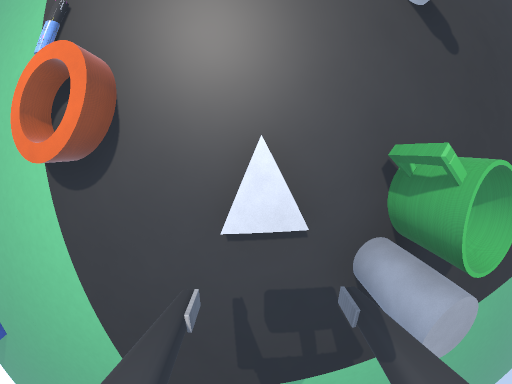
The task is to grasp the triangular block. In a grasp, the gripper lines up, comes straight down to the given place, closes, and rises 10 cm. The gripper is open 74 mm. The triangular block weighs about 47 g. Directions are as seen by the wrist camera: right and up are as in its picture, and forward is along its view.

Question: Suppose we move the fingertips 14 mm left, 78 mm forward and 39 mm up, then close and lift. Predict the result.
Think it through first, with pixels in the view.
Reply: Open fingertips: [203, 211] and [293, 212]
Their height above the table: 9 mm
Way in: a finger hits the triangular block at [298, 209].
Answer: A finger hits the triangular block on the way in.

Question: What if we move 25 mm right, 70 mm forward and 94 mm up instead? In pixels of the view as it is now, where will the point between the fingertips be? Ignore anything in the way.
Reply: [297, 143]

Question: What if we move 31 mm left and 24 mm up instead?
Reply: [208, 253]

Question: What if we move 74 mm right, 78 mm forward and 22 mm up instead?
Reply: [351, 230]

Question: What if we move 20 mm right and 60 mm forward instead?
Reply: [293, 264]

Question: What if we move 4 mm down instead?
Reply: [270, 305]

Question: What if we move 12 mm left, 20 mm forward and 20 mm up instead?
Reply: [248, 252]

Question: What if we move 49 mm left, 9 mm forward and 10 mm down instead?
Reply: [185, 304]

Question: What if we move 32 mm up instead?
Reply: [271, 240]
